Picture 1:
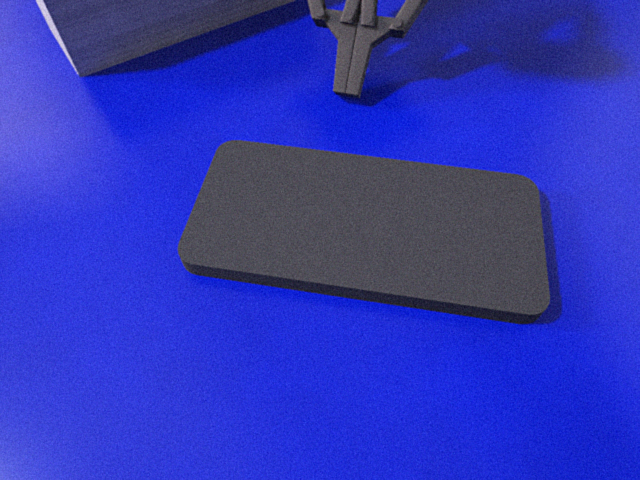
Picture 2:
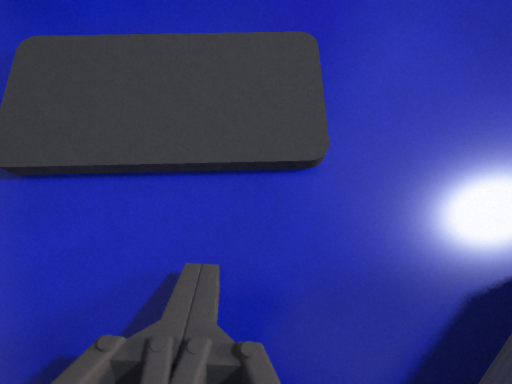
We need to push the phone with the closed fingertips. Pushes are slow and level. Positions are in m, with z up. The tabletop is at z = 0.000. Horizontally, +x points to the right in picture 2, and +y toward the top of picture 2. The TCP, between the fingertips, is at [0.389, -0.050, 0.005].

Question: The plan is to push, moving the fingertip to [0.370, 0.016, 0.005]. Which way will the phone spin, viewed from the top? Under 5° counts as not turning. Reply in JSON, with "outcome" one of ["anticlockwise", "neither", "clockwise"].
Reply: {"outcome": "neither"}

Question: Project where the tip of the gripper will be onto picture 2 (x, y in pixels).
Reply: [169, 127]

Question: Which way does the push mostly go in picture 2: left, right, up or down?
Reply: up

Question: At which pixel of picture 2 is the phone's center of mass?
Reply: [166, 99]

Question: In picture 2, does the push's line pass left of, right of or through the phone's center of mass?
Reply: Through it

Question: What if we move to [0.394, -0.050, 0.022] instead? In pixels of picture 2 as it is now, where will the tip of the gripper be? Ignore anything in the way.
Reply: [207, 271]
